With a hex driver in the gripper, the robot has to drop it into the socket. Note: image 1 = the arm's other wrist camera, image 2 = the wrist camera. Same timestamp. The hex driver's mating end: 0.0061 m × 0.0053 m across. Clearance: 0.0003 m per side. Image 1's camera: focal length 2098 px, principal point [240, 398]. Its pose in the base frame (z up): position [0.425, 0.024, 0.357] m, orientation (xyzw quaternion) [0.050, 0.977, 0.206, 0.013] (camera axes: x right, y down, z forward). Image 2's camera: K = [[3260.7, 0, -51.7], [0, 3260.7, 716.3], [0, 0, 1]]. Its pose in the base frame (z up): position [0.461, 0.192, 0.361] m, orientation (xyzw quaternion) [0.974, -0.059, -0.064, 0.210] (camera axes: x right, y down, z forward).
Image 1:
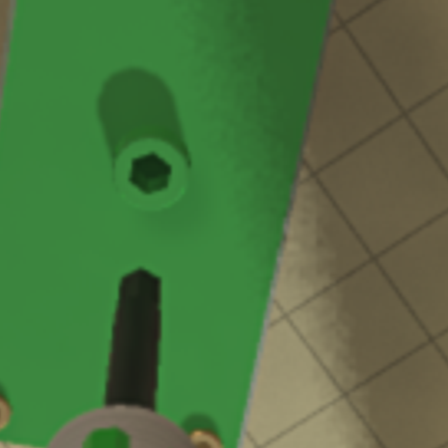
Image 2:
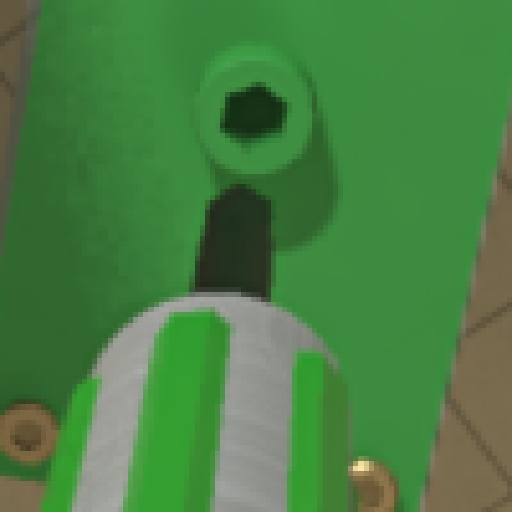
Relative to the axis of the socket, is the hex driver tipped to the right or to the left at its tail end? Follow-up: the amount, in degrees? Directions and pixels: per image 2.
1° left
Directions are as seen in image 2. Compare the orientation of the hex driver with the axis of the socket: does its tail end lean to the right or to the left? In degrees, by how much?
1° left
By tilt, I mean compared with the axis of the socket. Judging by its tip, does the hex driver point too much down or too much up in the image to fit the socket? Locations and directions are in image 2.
down
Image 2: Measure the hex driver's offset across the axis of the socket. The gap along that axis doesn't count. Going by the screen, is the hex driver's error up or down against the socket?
The error is up on the screen.
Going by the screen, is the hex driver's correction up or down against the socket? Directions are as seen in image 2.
The correction is down on the screen.
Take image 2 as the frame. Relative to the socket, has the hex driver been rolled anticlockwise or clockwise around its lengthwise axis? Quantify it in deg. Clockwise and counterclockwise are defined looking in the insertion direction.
11° anticlockwise
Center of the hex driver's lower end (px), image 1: [140, 287]
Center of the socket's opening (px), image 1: [150, 173]
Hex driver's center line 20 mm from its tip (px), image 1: [134, 350]
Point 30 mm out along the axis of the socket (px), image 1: [140, 242]
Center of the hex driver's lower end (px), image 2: [240, 217]
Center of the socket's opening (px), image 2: [254, 117]
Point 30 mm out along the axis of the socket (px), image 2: [249, 206]
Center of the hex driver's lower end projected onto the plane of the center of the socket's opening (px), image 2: [248, 94]
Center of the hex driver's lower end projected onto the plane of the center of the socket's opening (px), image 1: [154, 188]
